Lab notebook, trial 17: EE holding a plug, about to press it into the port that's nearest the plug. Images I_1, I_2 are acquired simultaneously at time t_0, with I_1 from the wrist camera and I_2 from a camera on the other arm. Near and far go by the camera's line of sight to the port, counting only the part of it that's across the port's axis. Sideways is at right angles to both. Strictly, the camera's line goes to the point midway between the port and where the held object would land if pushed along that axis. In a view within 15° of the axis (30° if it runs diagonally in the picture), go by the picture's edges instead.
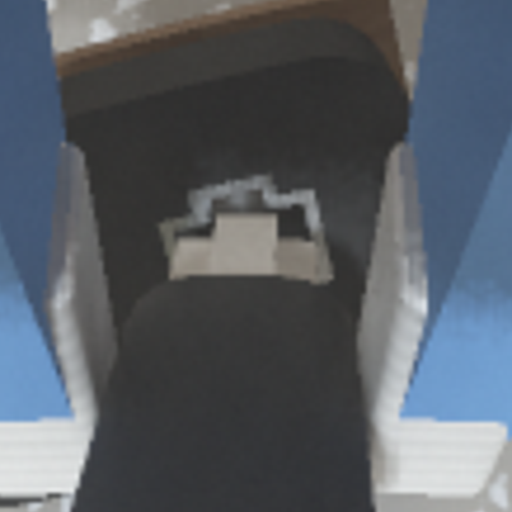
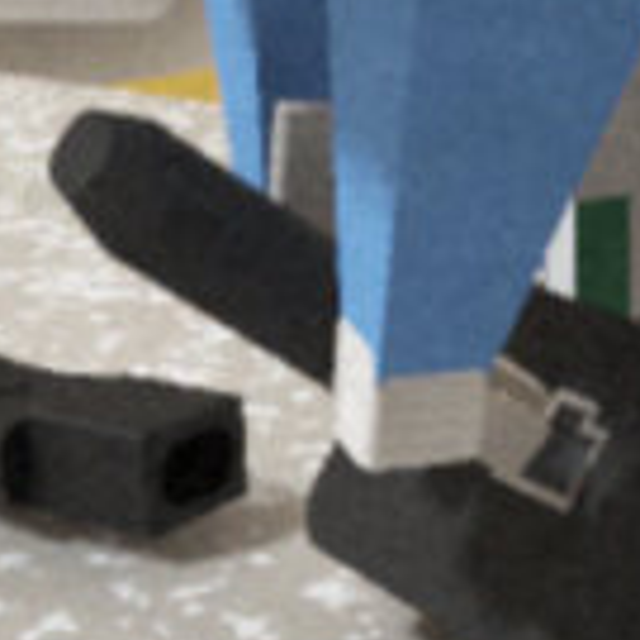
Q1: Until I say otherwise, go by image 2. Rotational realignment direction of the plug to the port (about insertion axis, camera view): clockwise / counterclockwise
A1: counterclockwise
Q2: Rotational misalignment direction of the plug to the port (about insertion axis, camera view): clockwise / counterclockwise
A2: clockwise
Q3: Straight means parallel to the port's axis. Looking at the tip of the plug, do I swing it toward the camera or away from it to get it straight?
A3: Away
